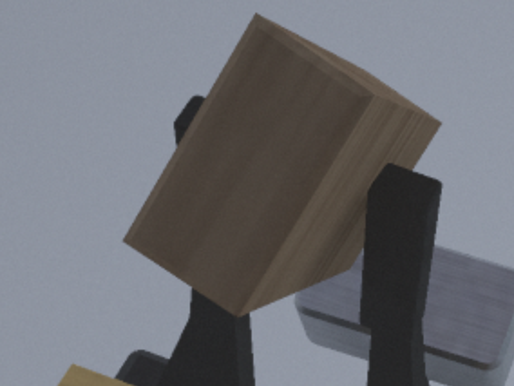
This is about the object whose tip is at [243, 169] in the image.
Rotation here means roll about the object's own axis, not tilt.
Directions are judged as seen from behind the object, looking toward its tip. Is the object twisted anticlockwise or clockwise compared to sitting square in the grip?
anticlockwise

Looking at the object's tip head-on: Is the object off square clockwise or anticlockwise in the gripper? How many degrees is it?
clockwise, 15 deg

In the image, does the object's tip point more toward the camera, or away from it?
toward

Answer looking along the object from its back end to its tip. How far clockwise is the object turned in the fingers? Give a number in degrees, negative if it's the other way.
-15

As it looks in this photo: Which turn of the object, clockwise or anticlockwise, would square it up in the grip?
anticlockwise
